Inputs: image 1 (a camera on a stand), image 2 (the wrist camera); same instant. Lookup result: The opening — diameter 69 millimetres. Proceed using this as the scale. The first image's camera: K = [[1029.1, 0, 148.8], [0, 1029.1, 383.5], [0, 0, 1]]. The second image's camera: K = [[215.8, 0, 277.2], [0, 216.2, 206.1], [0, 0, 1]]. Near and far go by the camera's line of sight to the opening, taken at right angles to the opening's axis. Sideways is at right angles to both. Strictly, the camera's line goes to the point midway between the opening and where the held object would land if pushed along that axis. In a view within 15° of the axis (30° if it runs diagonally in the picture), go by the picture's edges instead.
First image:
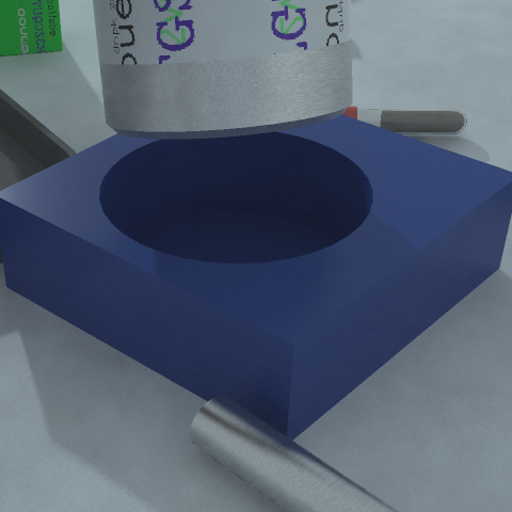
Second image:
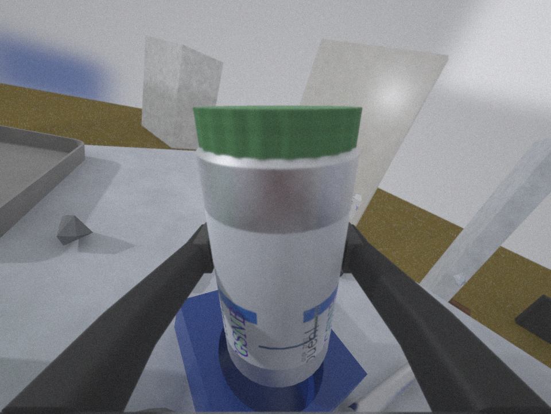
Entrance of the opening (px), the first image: (235, 189)
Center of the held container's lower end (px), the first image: (228, 118)
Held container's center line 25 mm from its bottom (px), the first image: (221, 10)
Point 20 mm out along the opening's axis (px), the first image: (237, 115)
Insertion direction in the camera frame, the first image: [0.03, 0.77, 0.64]
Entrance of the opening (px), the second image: (273, 346)
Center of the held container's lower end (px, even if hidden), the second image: (277, 330)
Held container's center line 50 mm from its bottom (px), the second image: (277, 264)
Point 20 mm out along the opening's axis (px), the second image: (282, 326)
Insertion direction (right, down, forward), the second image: [-0.31, 0.86, 0.41]
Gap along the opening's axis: 18.1 mm
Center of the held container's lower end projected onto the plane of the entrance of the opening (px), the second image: (269, 347)
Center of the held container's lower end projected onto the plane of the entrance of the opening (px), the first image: (226, 185)

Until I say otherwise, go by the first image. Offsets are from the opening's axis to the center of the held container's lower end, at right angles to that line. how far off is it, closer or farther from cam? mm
farther, 2.1 mm

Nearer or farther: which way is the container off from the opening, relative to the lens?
Farther

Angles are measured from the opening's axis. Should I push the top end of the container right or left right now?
Right

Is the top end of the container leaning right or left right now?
Left

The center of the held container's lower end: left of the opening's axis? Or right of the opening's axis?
Left

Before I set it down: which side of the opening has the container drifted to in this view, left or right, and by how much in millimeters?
Left, 2.1 millimeters

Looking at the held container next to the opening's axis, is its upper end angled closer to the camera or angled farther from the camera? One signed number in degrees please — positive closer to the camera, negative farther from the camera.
-17.1

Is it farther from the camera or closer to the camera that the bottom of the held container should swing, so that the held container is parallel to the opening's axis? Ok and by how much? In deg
Farther, 17.1°
